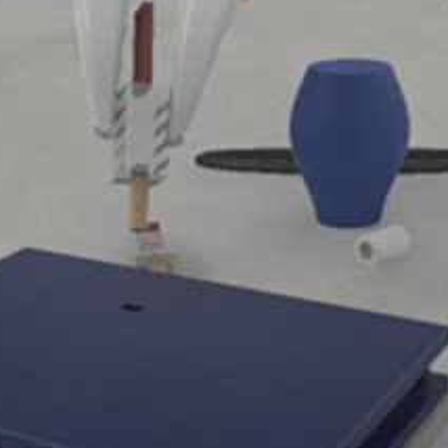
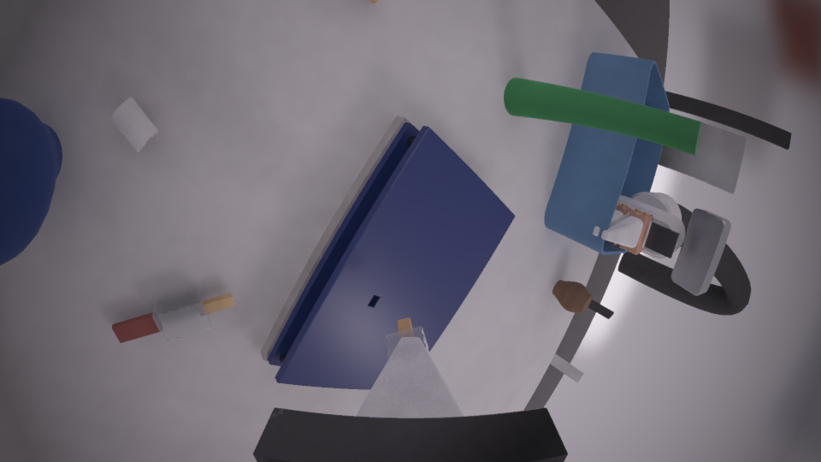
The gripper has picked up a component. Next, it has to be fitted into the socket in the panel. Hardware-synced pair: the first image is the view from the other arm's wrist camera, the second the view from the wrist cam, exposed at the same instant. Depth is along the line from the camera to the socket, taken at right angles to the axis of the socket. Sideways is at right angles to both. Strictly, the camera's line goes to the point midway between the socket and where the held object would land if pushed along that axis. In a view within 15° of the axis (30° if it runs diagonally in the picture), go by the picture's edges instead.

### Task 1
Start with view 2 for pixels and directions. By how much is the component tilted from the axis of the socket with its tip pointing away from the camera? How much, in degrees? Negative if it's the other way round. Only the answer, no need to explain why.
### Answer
+22
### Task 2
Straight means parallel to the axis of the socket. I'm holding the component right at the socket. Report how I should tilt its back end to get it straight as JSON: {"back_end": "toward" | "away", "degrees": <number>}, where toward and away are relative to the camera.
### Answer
{"back_end": "away", "degrees": 22}
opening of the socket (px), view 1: [131, 307]
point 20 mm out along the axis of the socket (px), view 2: [400, 329]
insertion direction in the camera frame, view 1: [0.03, 0.94, 0.34]
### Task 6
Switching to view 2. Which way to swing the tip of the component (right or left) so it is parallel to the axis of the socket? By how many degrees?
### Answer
left, 22°
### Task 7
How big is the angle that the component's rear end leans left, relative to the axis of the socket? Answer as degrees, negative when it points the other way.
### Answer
+22
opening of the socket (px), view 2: [374, 301]
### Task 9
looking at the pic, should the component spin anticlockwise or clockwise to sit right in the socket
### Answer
anticlockwise
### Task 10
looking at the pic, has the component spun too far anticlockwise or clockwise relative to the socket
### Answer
clockwise
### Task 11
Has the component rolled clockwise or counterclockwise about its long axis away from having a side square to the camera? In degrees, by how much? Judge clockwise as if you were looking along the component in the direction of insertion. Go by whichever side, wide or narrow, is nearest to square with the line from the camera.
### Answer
Hard to tell from this view: probably between 6° clockwise and 25° counterclockwise. I'd look again from closer, or from another side.
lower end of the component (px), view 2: [404, 321]
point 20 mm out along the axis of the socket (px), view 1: [126, 227]
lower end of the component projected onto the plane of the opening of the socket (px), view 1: [142, 309]
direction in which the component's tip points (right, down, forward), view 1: [-0.01, 0.98, -0.19]
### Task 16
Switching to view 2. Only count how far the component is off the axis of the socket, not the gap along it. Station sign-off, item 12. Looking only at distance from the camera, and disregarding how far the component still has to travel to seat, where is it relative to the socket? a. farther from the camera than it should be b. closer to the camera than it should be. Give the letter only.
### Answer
b
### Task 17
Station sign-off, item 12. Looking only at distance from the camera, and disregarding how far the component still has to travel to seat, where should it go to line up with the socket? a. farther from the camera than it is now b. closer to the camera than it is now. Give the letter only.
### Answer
a
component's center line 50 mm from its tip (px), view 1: [143, 24]
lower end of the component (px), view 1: [138, 230]
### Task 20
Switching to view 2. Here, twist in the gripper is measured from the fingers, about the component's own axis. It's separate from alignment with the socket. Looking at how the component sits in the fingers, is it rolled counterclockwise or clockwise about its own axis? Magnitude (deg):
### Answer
Hard to tell from this view: probably between 7° counterclockwise and 36° counterclockwise. I'd look again from closer, or from another side.
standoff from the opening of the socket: 19.6 mm
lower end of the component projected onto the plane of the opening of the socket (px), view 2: [378, 295]
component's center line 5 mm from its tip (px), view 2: [405, 329]
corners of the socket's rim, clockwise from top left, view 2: [374, 295], [380, 297], [373, 307], [367, 305]
